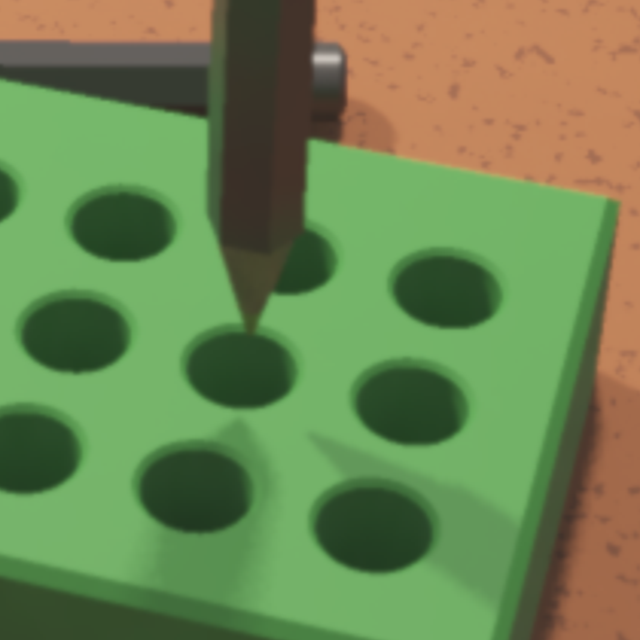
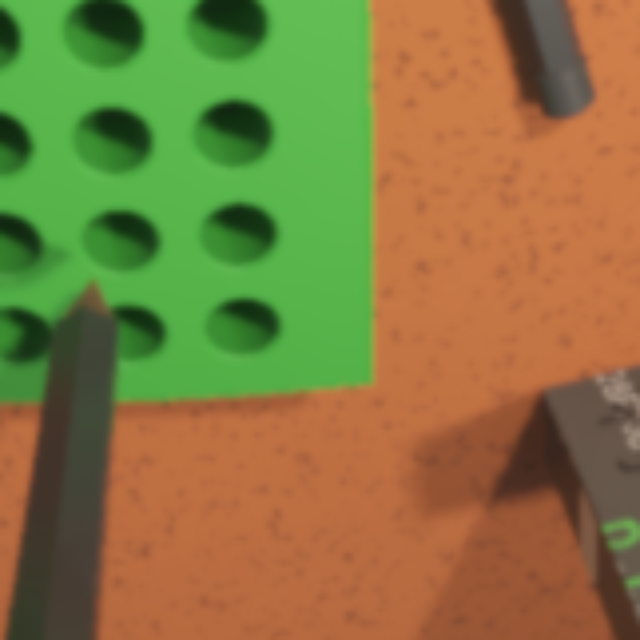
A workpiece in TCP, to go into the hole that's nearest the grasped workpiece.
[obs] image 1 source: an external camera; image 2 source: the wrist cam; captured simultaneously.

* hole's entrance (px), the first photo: (242, 365)
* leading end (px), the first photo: (250, 331)
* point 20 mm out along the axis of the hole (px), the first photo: (249, 217)
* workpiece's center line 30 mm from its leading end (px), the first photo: (260, 94)
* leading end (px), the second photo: (93, 281)
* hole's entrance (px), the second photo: (120, 243)
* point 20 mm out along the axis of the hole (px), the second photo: (114, 315)
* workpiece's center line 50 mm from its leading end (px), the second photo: (68, 501)
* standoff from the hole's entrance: 8 mm
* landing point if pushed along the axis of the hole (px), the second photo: (96, 252)
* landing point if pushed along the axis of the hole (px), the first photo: (247, 392)
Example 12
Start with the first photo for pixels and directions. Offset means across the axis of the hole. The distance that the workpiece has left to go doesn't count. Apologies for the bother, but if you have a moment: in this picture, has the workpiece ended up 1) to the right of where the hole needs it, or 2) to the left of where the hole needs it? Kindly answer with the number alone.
1
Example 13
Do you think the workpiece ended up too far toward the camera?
Yes
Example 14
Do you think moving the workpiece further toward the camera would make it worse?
Yes
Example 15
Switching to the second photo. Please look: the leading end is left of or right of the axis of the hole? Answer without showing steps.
left
